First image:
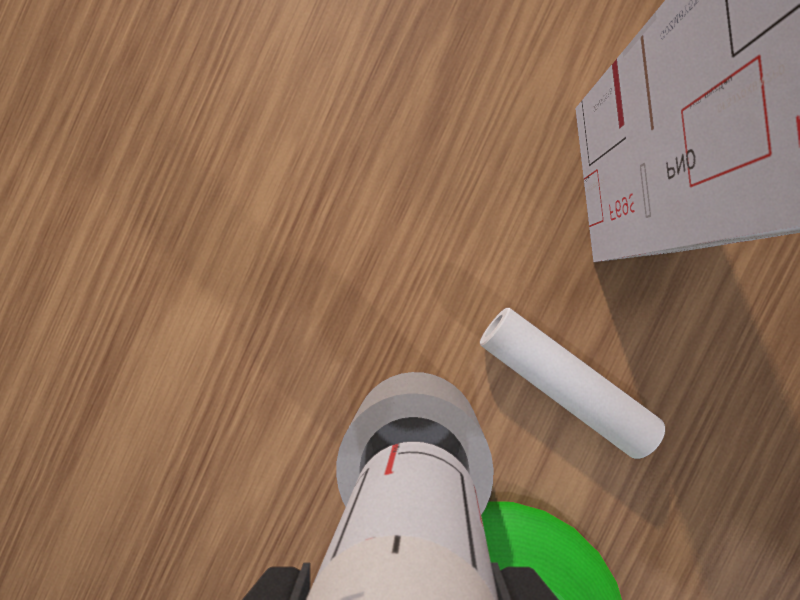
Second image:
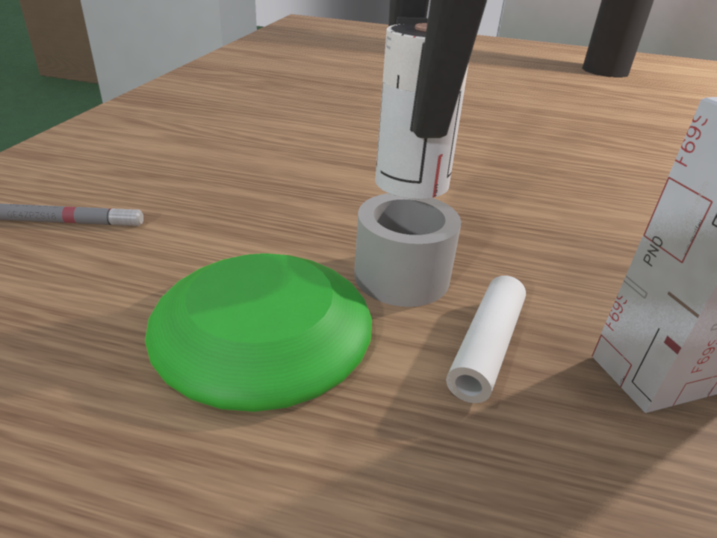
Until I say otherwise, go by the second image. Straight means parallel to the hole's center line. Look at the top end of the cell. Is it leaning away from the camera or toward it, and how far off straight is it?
Away from the camera, 2 degrees
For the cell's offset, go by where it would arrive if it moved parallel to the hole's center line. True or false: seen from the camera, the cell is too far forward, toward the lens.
True
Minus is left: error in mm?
-0.6 mm
